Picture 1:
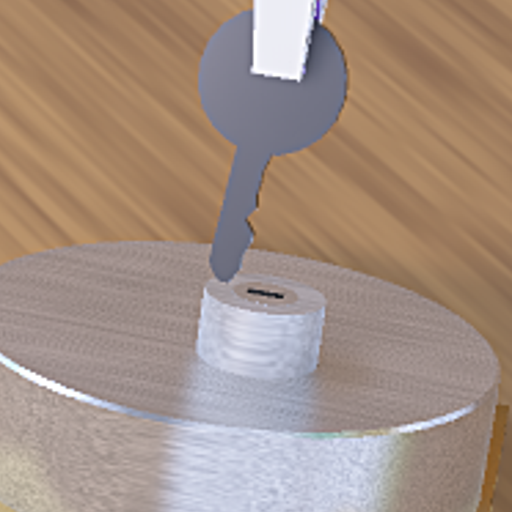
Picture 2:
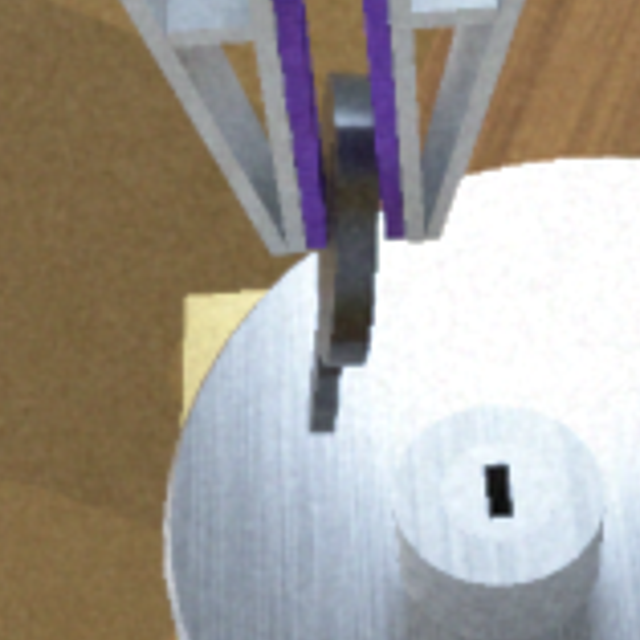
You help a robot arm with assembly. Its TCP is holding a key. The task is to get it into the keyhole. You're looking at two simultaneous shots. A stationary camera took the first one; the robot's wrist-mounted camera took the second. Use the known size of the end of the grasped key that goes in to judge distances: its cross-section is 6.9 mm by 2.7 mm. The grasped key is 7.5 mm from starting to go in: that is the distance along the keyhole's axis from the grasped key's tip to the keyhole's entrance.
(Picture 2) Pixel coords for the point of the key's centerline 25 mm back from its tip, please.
(335,299)

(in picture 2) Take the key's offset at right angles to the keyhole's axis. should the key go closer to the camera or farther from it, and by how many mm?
closer to the camera, 5.5 mm

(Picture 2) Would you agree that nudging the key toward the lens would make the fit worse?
No

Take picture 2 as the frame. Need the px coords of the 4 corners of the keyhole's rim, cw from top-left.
(482,464), (508,462), (514,517), (488,519)

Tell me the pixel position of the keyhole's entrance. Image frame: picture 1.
(265,293)

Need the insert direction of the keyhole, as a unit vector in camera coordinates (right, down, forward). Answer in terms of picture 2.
[0.06, 0.65, 0.76]

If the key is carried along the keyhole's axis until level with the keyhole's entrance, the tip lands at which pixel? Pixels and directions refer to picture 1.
(218,318)

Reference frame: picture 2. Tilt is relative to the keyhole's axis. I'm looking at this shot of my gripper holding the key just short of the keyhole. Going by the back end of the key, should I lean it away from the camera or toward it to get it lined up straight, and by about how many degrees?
Away from the camera, 4.9°

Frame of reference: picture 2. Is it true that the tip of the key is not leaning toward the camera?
Yes

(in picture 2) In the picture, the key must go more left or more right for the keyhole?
More right

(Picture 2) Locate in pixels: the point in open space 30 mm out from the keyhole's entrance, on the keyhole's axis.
(496,326)

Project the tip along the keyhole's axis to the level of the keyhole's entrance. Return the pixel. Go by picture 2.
(326,463)

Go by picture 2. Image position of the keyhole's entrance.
(498,490)

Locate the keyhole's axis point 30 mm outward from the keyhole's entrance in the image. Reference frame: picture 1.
(286,145)

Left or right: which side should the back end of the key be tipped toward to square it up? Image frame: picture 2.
Left

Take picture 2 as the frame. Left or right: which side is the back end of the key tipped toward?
Right

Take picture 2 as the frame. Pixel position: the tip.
(320,426)

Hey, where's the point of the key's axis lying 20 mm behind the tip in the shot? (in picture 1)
(249,176)

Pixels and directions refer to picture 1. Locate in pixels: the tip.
(224,280)
